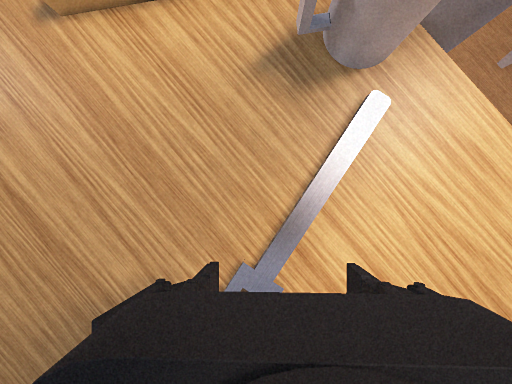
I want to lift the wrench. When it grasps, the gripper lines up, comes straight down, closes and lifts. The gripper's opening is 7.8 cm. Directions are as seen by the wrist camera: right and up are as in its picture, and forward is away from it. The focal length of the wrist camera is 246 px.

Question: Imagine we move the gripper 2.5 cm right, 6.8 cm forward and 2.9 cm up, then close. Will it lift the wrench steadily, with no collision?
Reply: No

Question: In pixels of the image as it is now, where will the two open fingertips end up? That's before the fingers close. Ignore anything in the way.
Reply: (257, 219) and (345, 219)

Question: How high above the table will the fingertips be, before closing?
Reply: 2.0 cm

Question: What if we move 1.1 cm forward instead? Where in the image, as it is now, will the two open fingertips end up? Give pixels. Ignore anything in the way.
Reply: (221, 272) and (340, 273)

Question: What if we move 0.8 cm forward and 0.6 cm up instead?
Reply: (220, 265) and (340, 266)

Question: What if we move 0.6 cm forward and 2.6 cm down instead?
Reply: (220, 315) and (342, 317)

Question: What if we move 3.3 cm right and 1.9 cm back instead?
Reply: (274, 290) and (421, 293)

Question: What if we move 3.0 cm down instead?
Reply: (219, 326) and (346, 329)

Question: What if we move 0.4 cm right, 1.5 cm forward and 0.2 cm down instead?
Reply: (228, 274) and (344, 275)

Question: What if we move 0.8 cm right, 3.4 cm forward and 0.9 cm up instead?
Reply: (236, 251) and (340, 252)

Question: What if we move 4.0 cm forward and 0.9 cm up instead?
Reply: (226, 249) and (327, 250)
